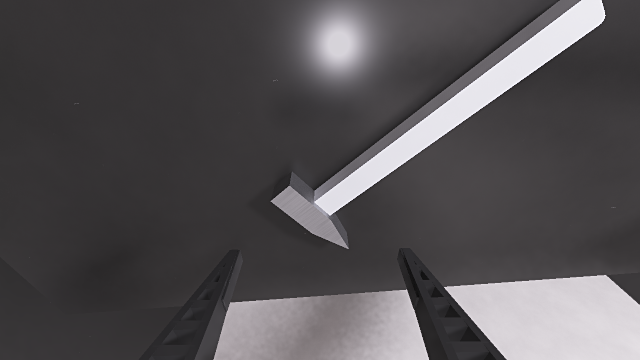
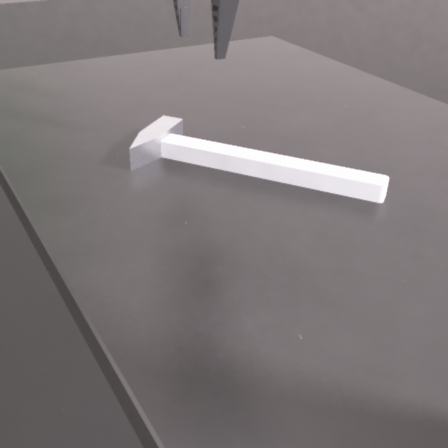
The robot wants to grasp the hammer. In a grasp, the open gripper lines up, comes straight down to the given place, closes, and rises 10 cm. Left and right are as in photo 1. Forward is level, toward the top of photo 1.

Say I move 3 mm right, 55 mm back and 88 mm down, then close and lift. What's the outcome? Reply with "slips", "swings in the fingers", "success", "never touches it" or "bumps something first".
success

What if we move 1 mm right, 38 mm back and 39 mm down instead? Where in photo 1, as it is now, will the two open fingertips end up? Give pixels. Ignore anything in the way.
(265, 248) and (377, 247)
